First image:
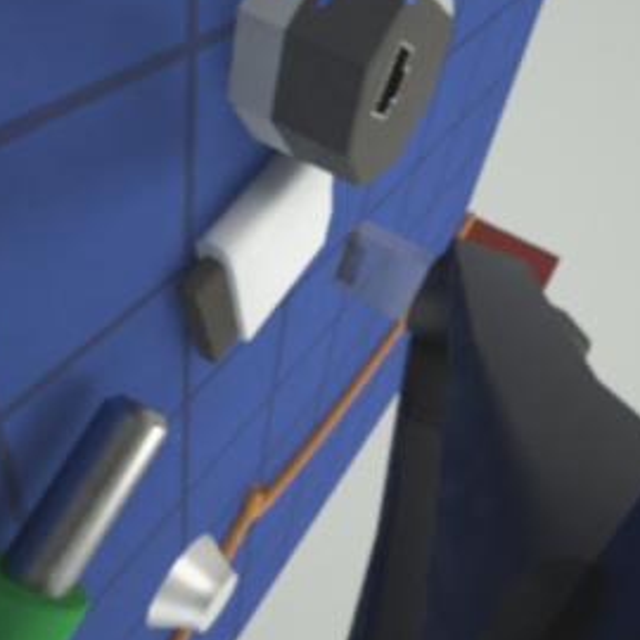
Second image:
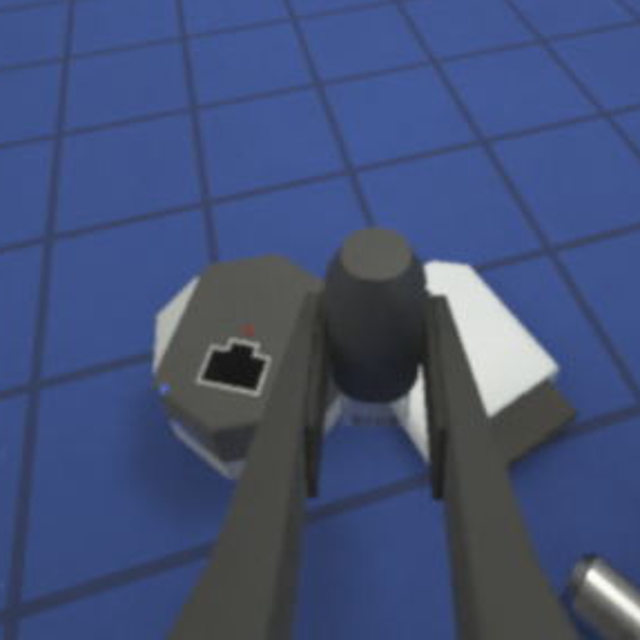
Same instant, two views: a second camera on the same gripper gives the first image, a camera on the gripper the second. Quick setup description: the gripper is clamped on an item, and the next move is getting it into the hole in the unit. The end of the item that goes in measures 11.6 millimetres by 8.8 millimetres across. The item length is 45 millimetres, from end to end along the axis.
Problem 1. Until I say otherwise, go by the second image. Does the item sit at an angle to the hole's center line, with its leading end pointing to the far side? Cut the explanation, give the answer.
No
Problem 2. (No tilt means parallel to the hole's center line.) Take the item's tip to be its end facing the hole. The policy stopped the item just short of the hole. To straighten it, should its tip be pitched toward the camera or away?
Its tip should be pitched away from the camera.
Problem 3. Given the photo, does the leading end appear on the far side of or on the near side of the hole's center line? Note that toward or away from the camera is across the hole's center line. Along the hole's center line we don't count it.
Near side
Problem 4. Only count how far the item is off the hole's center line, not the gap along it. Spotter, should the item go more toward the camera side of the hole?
No
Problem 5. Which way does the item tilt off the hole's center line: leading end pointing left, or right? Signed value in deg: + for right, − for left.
-1
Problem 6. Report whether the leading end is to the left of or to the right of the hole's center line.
Right
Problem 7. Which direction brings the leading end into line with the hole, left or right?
Left
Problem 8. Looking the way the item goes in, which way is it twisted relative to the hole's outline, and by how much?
Counterclockwise, 11°
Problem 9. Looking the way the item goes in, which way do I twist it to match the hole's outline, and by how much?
Clockwise, 11°
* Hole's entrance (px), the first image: (392, 81)
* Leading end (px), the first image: (346, 252)
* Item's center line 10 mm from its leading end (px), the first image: (397, 277)
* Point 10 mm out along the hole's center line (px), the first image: (444, 105)
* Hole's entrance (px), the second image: (234, 369)
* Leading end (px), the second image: (375, 408)
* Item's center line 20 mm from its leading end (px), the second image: (375, 349)
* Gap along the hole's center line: 5.4 mm
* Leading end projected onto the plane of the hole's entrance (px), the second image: (375, 421)
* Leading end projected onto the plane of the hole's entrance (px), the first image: (320, 239)
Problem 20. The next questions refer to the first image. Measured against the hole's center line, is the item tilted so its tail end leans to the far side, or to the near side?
Far side
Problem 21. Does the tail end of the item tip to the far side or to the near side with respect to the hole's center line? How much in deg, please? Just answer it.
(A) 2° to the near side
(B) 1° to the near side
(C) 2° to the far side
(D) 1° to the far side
C
